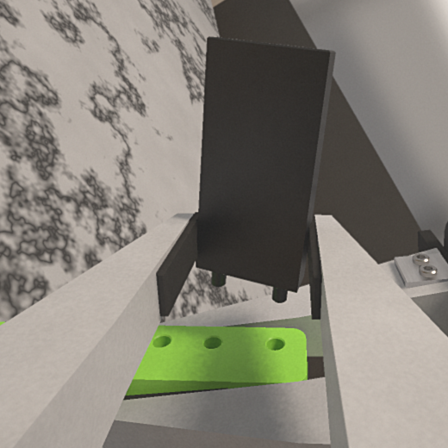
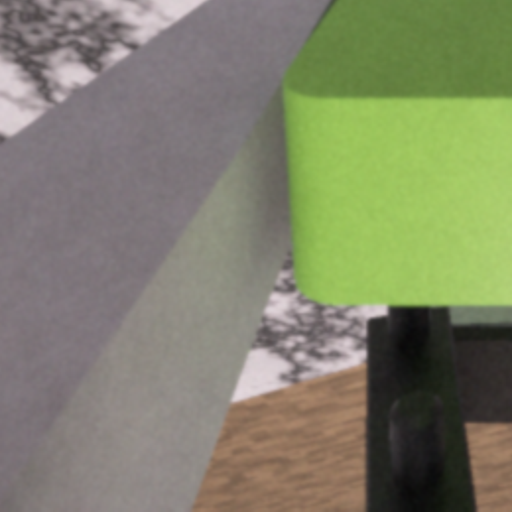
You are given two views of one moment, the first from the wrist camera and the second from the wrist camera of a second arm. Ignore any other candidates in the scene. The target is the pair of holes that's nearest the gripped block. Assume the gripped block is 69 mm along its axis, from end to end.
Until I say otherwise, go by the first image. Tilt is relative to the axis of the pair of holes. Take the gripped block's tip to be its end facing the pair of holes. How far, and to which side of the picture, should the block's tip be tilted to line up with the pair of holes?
6° to the right
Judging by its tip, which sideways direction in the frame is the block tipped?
Left
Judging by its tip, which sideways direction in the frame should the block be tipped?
Right
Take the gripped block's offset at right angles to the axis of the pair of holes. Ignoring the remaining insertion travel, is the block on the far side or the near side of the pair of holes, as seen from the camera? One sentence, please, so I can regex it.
It is on the far side.
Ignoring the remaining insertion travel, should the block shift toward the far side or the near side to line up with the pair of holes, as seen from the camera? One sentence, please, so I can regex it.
It should shift toward the near side.
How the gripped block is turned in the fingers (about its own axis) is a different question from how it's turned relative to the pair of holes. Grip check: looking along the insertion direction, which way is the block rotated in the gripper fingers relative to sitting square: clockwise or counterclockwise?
Clockwise
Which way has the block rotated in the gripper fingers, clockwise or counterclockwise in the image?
Clockwise
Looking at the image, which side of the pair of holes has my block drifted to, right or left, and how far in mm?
Right, 2 mm
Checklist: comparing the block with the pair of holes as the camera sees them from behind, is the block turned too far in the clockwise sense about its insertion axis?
Yes
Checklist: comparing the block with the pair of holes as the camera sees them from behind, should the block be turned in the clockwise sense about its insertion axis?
No
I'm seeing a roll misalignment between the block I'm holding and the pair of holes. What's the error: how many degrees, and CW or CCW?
13° CW
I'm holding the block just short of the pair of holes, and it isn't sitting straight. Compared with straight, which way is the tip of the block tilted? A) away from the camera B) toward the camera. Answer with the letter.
A
